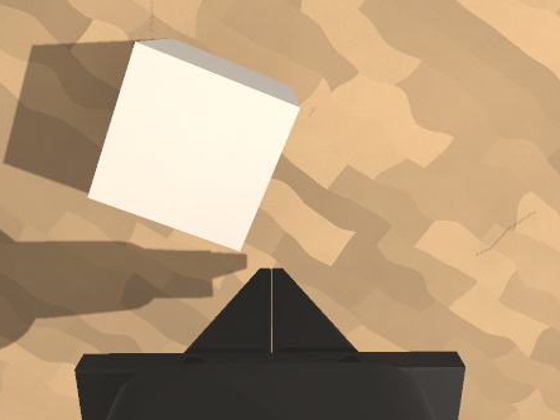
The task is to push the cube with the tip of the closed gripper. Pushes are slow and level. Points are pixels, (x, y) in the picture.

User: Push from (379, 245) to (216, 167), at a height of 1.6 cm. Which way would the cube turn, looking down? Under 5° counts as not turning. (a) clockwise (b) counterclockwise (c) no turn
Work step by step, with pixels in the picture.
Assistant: In the picture, it goes mostly left.
The center of mass is at (203, 134).
The push's line passes below the center of mass.
Pushing left, below the center of mass, turns it clockwise.
Answer: a
